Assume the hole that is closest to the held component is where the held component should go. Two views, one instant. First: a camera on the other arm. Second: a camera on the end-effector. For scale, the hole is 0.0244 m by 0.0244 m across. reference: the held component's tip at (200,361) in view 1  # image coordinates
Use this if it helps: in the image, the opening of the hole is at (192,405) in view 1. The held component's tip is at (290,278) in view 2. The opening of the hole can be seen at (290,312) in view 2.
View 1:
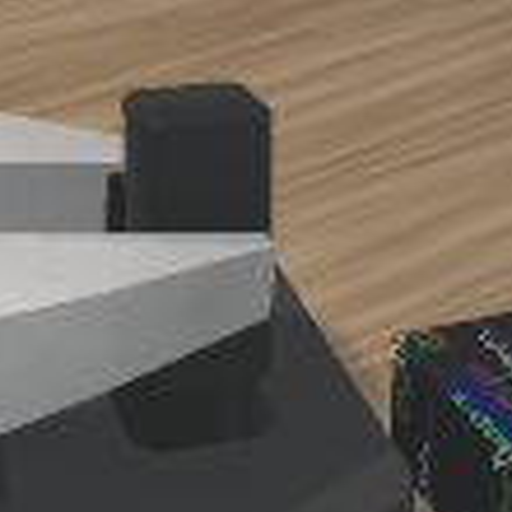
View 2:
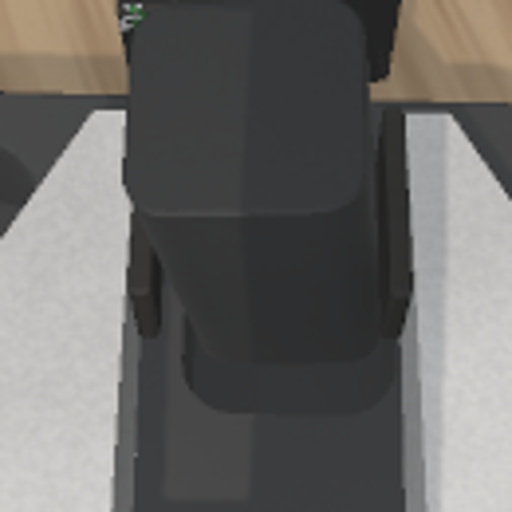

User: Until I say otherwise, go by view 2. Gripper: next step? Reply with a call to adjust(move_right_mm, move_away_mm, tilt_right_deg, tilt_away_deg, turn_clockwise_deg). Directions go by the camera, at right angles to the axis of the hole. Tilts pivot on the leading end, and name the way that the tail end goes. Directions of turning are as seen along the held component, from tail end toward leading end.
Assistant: adjust(0.1, -1.5, 6, -1, 1)
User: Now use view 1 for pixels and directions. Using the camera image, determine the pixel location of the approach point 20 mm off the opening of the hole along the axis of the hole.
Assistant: (189,296)
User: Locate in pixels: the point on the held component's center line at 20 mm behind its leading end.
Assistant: (198,244)
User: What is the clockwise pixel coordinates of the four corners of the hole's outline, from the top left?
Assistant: (102,379), (244,358), (286,433), (135,456)
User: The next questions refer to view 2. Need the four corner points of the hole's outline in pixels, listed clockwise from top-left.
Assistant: (189,211), (394,215), (397,415), (179,411)
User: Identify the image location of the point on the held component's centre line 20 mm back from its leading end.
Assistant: (272,209)
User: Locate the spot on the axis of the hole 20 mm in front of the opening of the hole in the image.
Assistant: (292,256)
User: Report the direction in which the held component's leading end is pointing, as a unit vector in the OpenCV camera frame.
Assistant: [0.10, 0.55, 0.83]
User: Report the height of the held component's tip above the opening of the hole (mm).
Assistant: 7.9
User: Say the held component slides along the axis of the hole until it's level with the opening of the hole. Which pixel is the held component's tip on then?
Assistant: (289,299)
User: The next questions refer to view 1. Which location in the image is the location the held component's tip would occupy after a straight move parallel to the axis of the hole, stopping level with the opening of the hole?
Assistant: (201,403)
